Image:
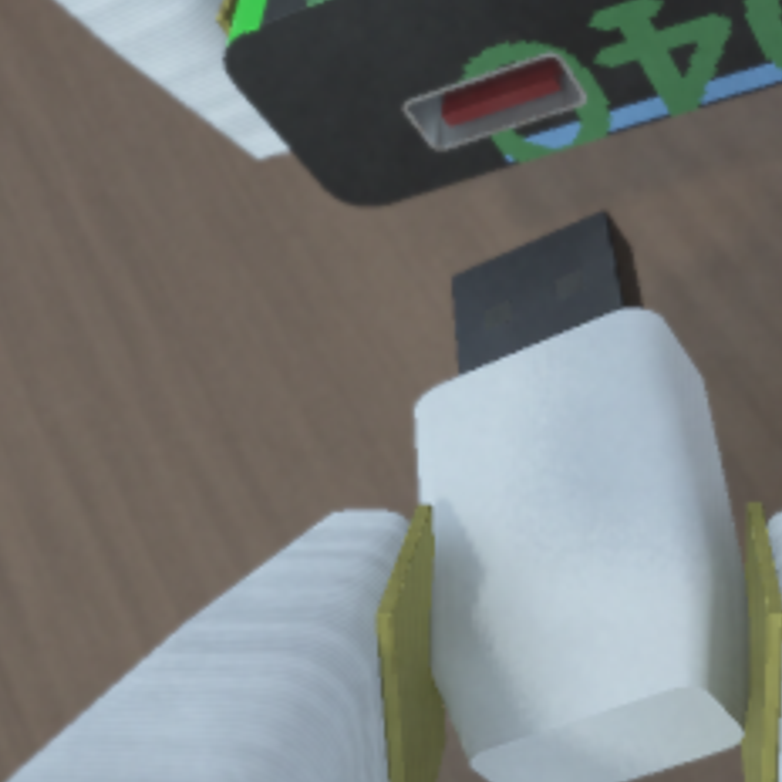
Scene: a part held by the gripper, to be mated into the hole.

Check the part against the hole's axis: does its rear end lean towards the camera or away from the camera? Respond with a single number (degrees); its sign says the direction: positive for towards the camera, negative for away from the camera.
+6.3
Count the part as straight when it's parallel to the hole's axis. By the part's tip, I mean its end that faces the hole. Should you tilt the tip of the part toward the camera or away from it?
toward
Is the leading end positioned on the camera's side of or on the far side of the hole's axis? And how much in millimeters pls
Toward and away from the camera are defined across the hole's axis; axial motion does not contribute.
0.1 mm to the far side
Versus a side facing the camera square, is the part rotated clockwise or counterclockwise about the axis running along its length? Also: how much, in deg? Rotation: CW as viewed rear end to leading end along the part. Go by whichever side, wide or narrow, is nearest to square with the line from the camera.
21.2° counterclockwise
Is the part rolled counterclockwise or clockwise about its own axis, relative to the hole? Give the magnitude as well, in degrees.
0.7° counterclockwise
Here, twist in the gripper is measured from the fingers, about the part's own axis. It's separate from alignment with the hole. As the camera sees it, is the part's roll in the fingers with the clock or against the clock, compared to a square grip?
against the clock
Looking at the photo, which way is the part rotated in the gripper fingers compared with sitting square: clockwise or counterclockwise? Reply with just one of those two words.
counterclockwise
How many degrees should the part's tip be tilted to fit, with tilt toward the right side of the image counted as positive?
7.4°
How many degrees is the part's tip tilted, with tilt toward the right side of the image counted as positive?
-7.4°
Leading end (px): (540, 261)
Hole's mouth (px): (494, 102)
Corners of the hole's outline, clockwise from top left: (404, 105), (555, 54), (584, 100), (437, 148)
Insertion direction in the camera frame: [0.04, -0.84, 0.54]
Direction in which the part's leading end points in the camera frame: [-0.10, -0.78, 0.62]
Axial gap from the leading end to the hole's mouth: 15.3 mm
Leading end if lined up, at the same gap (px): (480, 256)
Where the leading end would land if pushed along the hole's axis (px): (549, 107)
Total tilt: 9.7°
